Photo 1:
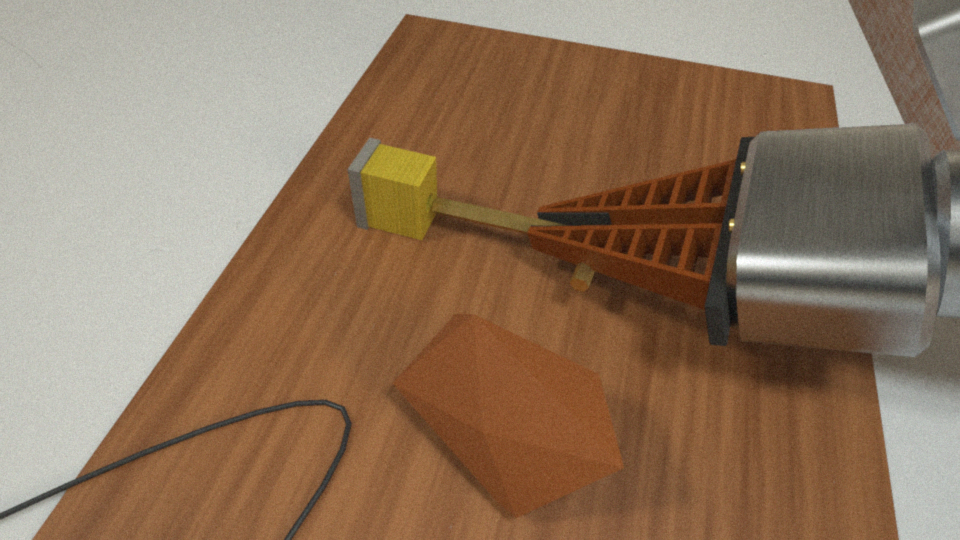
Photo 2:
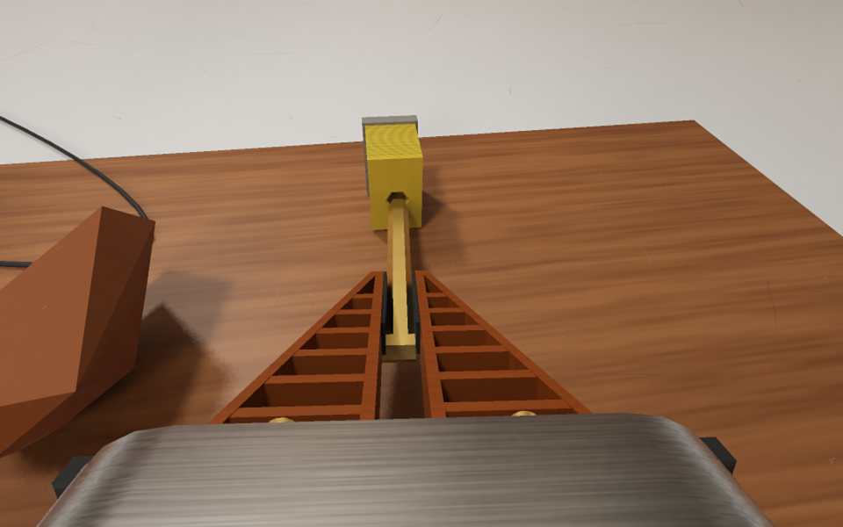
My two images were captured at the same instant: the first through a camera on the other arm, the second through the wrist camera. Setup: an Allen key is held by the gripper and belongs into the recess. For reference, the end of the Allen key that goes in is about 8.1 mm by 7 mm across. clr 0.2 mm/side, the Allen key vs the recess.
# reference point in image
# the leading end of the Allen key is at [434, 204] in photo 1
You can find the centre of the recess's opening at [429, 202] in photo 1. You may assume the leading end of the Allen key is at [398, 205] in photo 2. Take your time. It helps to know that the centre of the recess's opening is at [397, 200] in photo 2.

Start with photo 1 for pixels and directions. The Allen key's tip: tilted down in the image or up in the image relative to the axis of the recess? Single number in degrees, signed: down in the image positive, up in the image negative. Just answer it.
1
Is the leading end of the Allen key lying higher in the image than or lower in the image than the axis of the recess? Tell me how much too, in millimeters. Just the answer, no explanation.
0 mm
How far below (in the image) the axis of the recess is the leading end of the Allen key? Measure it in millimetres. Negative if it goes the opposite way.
0
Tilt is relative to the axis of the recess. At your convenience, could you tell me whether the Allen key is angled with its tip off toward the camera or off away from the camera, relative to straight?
Away
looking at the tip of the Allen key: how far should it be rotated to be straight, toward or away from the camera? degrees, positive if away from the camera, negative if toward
-7°
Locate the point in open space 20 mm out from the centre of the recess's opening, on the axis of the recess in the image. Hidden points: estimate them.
[469, 212]
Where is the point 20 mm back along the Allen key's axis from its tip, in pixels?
[473, 213]
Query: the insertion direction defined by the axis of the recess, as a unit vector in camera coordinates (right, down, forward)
[-0.95, -0.25, 0.19]
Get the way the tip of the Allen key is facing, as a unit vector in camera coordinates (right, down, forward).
[-0.92, -0.23, 0.31]
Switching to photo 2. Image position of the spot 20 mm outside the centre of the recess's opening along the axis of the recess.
[401, 231]
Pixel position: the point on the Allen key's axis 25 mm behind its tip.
[398, 240]
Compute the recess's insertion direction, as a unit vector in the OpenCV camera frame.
[-0.11, -0.67, 0.73]
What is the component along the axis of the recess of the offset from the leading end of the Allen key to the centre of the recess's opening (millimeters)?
3 mm
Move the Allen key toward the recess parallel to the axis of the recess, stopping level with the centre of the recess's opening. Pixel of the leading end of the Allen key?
[397, 202]
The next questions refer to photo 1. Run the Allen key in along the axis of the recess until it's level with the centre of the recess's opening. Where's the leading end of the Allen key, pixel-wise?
[429, 203]
